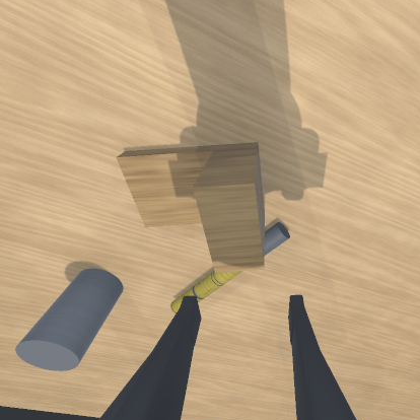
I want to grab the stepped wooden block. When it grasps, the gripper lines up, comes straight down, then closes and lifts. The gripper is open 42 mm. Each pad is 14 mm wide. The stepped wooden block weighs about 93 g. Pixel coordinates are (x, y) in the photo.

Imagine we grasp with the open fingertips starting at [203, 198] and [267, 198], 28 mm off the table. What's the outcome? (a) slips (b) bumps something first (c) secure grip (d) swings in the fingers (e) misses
c
